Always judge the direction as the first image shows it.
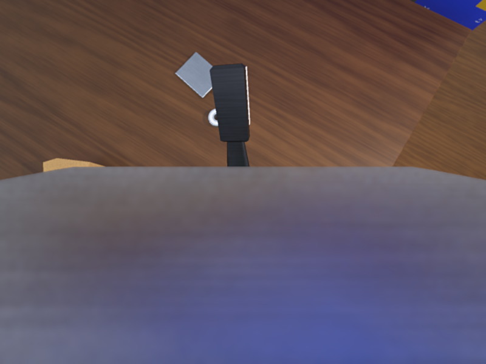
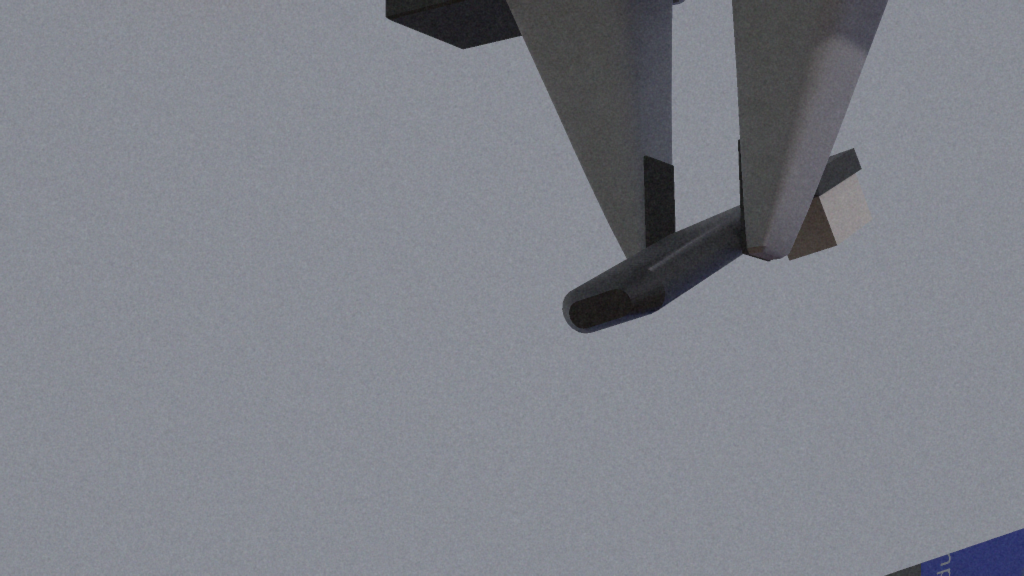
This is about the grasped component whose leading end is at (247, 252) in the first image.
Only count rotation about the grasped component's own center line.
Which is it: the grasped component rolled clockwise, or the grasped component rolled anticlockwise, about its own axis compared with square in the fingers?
clockwise
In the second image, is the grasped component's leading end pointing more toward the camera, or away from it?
toward
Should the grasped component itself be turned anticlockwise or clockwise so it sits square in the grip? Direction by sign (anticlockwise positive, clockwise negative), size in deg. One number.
+9
